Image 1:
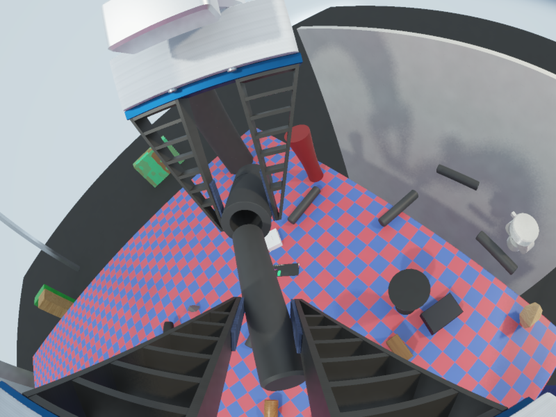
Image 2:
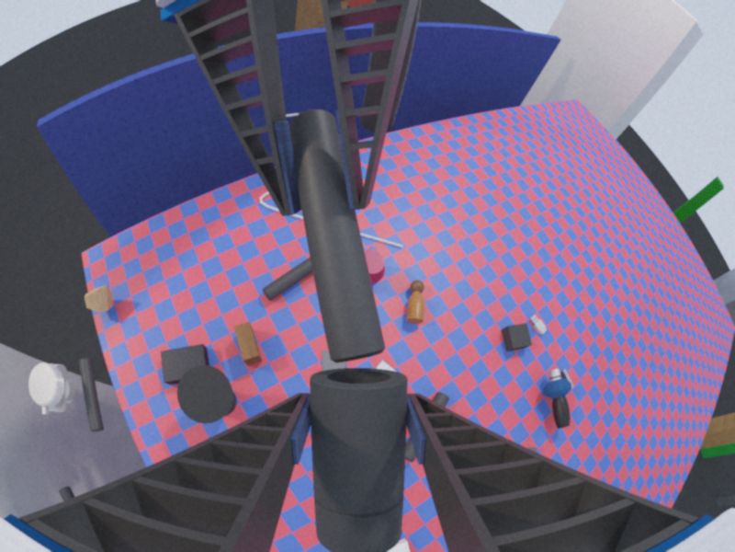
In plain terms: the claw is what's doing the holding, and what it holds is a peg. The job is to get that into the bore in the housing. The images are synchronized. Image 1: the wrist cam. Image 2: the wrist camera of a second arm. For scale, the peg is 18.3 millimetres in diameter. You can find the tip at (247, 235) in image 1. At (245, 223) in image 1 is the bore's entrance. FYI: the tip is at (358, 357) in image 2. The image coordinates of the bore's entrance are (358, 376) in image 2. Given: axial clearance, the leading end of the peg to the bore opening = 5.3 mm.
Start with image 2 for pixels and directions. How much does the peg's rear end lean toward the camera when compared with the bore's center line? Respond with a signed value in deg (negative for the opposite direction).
-5.0
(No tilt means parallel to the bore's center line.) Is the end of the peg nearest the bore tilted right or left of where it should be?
right
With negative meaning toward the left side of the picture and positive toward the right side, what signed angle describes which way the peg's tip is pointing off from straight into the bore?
+12.4°
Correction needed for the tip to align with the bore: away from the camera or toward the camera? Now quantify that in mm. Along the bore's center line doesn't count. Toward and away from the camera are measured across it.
Toward, 5 mm
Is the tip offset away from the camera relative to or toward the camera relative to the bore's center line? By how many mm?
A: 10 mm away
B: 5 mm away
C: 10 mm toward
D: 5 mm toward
B
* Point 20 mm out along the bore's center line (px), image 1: (242, 244)
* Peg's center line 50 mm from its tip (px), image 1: (263, 302)
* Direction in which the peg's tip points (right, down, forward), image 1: [-0.23, -0.52, 0.82]
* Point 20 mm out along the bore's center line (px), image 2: (358, 312)
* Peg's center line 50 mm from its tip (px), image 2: (328, 212)
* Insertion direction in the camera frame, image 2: [0.00, 1.00, -0.08]
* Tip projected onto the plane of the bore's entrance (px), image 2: (358, 373)
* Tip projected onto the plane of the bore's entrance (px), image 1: (248, 230)
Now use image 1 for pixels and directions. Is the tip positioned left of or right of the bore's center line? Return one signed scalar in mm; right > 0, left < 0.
2
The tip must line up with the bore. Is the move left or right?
Left
